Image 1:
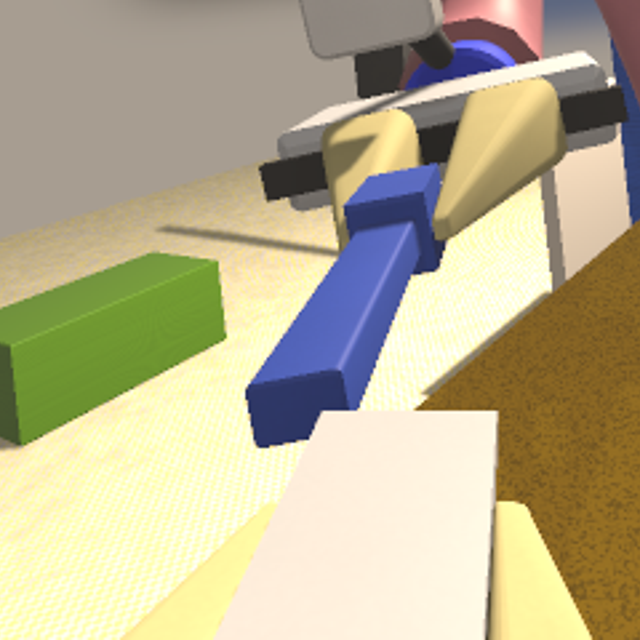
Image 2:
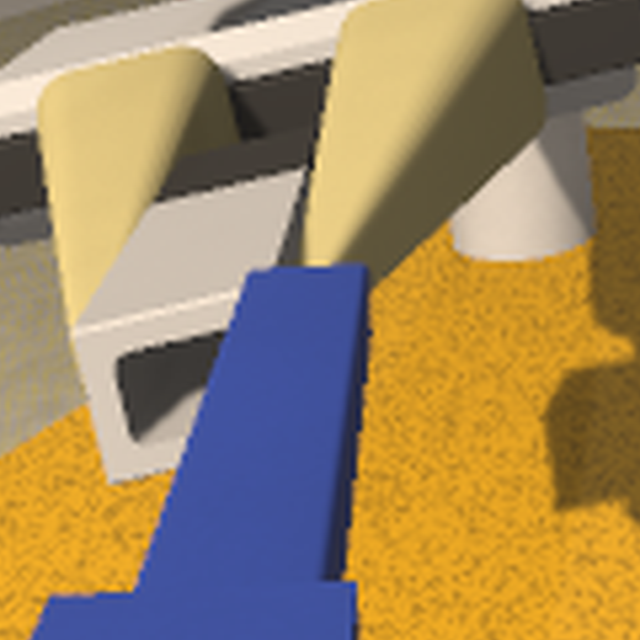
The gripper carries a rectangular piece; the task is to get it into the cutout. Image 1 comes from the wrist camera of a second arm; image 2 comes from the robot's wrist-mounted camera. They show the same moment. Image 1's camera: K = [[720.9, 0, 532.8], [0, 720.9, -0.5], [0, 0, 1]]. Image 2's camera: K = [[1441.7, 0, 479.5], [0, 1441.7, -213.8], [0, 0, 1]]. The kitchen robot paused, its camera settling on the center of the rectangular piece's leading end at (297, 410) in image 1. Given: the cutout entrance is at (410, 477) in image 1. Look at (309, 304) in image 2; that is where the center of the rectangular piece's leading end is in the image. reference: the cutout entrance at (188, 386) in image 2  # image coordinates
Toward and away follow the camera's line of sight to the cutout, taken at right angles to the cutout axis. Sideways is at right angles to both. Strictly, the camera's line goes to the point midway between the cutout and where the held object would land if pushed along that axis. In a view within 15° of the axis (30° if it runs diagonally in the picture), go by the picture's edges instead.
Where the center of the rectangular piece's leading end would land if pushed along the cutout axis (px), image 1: (289, 425)
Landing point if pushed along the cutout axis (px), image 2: (312, 293)

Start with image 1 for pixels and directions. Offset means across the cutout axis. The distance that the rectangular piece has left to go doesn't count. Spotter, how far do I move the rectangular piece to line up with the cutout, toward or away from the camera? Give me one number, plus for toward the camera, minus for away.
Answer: -0.9 mm

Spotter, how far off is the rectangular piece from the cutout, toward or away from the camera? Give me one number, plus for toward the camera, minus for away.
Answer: +0.9 mm

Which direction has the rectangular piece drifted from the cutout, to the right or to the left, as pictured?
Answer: It has drifted to the left.

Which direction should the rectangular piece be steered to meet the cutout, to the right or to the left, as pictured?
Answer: It should be steered to the right.
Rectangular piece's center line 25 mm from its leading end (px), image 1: (350, 313)
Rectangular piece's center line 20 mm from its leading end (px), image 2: (286, 404)
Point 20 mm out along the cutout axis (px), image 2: (144, 497)

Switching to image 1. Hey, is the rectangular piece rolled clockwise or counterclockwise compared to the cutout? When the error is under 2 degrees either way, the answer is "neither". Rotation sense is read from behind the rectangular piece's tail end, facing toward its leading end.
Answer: Clockwise

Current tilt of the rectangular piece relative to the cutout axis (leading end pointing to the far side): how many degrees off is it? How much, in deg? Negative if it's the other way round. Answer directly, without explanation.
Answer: 0
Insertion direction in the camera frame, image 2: [-0.03, -0.02, 1.00]
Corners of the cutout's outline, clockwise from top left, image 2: (109, 356), (244, 323), (266, 416), (132, 449)
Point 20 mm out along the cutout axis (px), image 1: (432, 379)

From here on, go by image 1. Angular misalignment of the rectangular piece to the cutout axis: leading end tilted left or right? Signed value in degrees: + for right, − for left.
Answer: 0
